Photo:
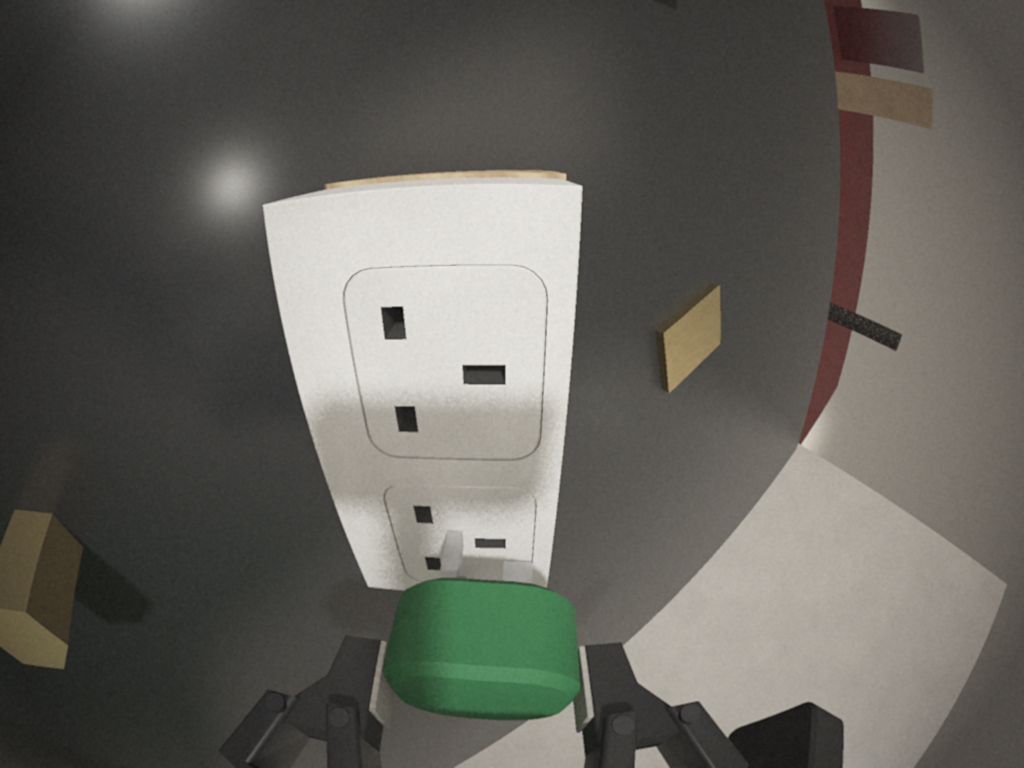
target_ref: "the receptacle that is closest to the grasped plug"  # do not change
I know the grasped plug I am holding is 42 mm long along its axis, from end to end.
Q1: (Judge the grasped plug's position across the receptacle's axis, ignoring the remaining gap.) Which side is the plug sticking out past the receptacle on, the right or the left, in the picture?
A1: right
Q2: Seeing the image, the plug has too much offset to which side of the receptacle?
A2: The right
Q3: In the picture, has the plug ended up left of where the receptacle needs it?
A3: No
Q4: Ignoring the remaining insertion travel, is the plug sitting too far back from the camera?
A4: Yes.
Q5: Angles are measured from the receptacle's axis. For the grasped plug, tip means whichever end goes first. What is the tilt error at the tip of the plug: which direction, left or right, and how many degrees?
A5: Right, 2°
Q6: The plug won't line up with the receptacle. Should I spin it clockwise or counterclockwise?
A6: Spin it 2° counterclockwise.
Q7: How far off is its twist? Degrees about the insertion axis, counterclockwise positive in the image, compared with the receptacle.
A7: -2
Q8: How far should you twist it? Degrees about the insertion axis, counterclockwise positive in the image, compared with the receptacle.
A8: +2
